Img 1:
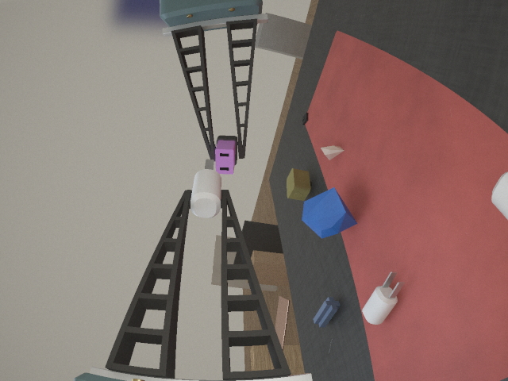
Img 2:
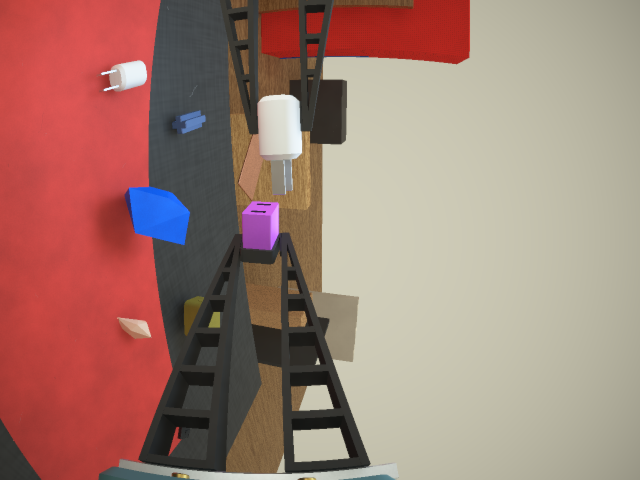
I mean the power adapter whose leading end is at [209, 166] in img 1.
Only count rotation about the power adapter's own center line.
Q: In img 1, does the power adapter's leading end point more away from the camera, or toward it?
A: Away

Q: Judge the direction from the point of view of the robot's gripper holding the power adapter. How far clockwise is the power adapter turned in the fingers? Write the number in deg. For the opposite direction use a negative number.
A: 7.2

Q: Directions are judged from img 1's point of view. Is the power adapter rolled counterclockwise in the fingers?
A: No
